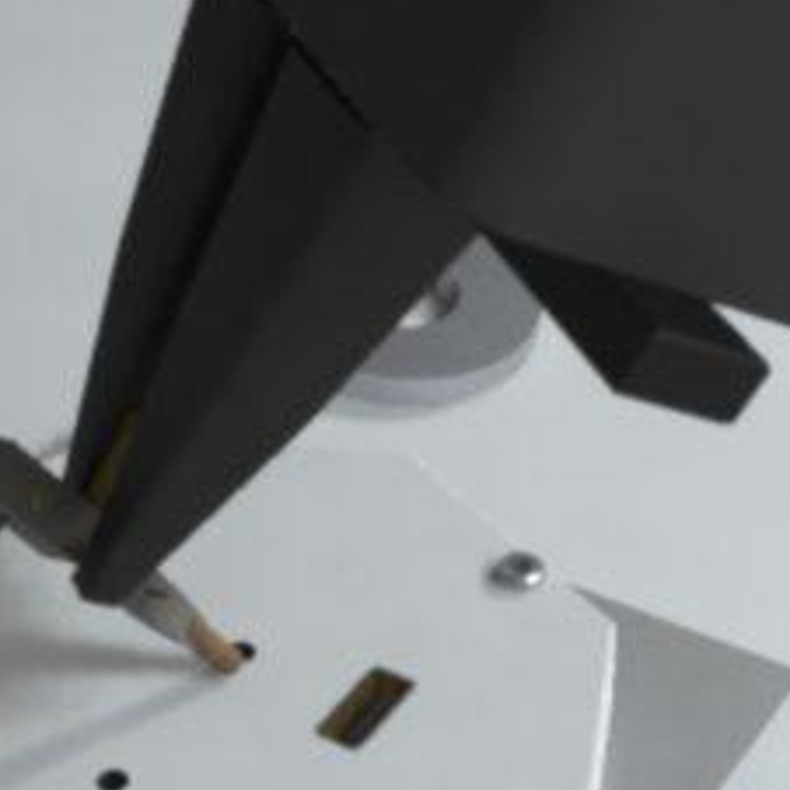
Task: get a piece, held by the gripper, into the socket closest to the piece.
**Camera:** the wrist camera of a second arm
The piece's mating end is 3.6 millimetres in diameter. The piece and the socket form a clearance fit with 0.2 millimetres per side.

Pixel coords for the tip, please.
[231, 663]
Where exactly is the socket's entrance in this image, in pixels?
[240, 652]
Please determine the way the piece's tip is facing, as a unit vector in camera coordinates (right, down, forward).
[0.63, 0.48, 0.61]
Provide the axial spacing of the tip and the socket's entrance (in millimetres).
1
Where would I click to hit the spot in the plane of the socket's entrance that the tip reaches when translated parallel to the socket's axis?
[232, 669]
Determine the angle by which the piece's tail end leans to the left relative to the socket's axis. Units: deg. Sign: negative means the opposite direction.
31
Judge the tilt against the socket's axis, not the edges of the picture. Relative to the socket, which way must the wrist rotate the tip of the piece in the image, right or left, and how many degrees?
Left, 31 degrees
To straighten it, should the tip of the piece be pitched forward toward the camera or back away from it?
The tip should be pitched forward toward the camera.
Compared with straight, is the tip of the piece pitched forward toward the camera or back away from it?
The tip is pitched back away from the camera.
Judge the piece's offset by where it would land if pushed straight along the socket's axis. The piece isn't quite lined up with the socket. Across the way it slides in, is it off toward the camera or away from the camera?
toward
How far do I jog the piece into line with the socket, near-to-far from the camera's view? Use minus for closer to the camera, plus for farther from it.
+3 mm
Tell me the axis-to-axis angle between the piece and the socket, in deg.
32
